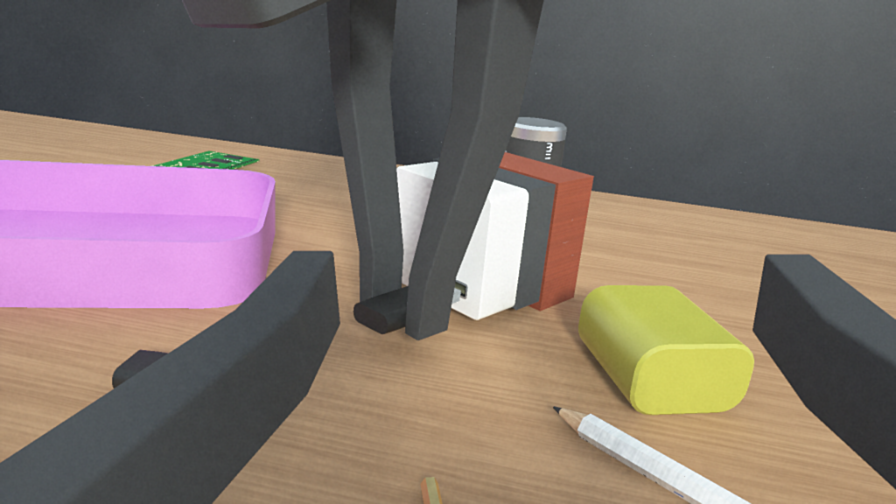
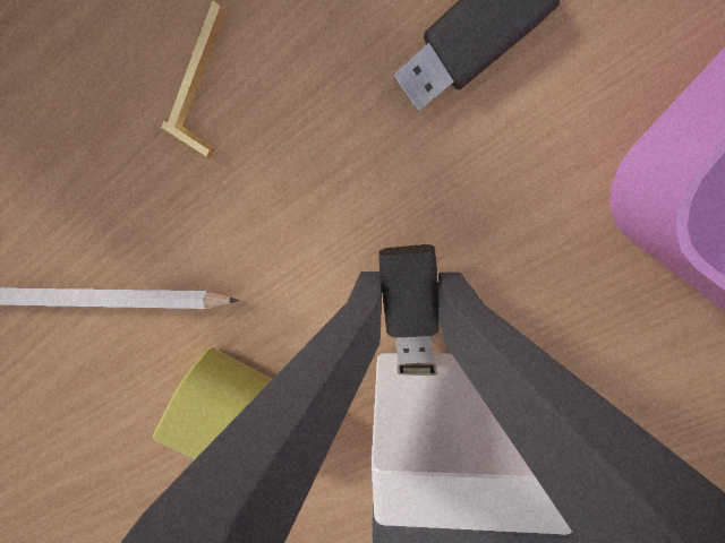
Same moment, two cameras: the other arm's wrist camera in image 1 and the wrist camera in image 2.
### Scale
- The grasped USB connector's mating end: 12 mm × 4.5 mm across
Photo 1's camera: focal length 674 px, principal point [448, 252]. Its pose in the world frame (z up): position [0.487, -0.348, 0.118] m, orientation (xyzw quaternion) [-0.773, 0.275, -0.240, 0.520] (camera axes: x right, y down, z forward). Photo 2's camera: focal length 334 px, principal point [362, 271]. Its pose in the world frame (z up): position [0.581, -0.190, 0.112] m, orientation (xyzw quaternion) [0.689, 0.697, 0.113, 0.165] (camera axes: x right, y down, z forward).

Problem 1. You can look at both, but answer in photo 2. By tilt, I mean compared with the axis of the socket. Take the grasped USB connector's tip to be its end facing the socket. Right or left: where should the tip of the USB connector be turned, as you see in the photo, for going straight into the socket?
left
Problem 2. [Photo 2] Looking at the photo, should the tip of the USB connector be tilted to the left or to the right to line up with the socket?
To the left.
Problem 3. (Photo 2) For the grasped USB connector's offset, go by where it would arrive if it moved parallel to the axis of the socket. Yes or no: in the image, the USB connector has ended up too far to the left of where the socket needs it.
Yes
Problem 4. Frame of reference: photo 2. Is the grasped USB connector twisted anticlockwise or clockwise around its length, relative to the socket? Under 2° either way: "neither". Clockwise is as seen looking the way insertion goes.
neither
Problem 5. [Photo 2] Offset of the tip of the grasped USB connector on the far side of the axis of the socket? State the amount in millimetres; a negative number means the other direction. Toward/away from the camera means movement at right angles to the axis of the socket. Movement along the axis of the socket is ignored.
0
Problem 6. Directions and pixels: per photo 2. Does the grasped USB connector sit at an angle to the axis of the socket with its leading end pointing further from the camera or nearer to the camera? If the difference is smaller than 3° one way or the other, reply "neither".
neither
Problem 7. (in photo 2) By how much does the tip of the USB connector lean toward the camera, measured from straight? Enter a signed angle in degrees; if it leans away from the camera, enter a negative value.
-2°
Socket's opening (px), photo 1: [454, 286]
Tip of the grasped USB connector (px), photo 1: [448, 290]
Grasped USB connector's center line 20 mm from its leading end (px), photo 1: [413, 303]
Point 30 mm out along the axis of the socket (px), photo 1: [396, 305]
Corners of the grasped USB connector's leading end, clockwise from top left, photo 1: [437, 280], [461, 290], [459, 301], [436, 291]
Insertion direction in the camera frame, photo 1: [0.70, -0.19, 0.68]
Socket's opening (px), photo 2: [416, 369]
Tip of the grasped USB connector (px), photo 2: [414, 359]
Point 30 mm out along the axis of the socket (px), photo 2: [418, 293]
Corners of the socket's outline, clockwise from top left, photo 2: [399, 364], [433, 365], [435, 374], [399, 373]
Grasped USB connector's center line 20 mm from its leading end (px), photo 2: [411, 310]
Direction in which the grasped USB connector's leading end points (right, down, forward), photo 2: [0.12, 0.91, 0.40]
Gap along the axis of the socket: 4 mm
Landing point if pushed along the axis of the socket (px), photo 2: [414, 368]
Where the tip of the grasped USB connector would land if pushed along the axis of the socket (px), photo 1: [455, 288]
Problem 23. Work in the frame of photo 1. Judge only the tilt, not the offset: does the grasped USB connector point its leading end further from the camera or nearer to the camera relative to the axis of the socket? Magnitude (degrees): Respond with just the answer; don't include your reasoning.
4° further
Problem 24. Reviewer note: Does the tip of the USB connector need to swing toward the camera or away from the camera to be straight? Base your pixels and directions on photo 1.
The tip needs to swing 4° toward the camera.
